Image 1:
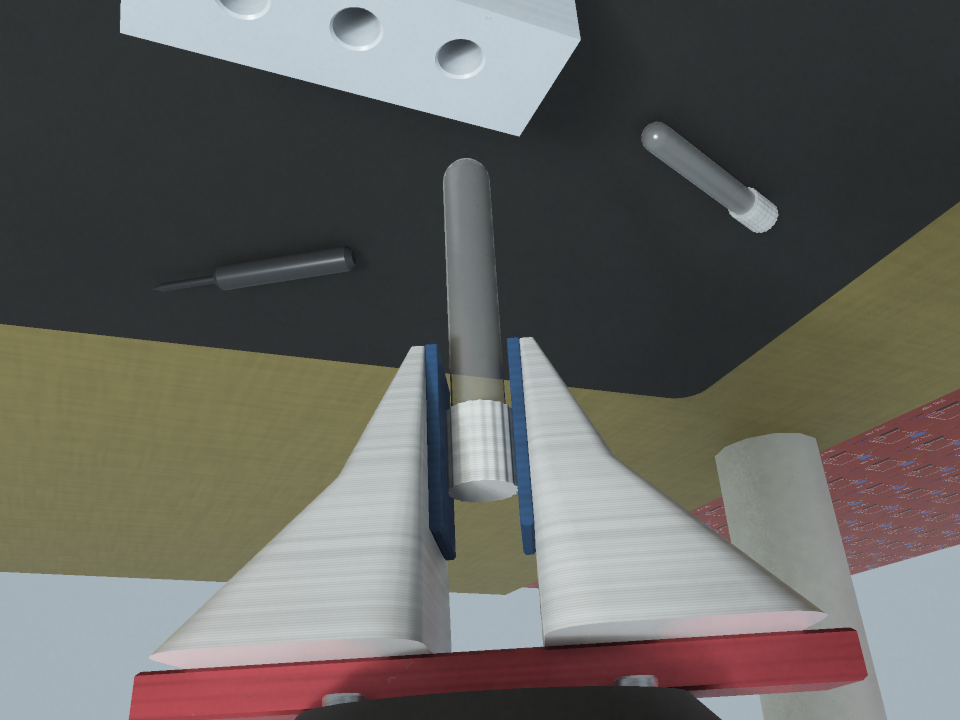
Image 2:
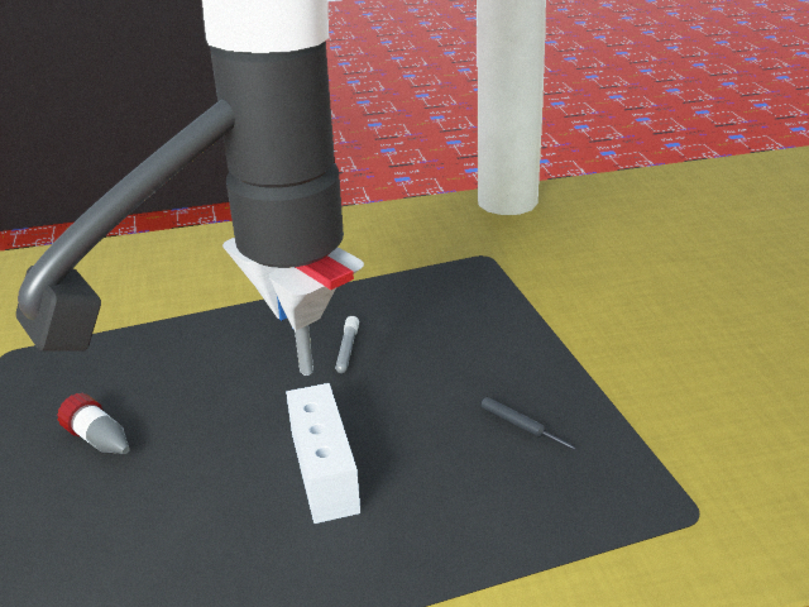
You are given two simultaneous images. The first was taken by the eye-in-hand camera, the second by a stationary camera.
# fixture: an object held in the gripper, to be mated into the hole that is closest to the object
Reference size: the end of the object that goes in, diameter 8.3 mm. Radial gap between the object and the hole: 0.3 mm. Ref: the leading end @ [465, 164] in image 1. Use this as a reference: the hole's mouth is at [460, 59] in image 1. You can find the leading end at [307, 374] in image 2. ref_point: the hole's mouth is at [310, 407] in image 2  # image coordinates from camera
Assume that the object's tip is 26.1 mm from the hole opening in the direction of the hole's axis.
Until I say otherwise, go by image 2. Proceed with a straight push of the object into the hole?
Yes. It's lined up and straight, so slide it straight in.
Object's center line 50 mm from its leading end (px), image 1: [479, 421]
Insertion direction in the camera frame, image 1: [-0.05, -0.89, 0.46]
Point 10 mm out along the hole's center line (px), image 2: [309, 394]
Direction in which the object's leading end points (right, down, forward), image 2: [0.03, 0.83, 0.56]
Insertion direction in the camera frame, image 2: [0.03, 0.83, 0.56]
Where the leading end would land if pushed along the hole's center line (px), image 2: [311, 407]
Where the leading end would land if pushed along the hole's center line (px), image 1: [459, 60]
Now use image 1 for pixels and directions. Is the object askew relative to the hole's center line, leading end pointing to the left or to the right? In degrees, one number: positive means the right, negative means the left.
0
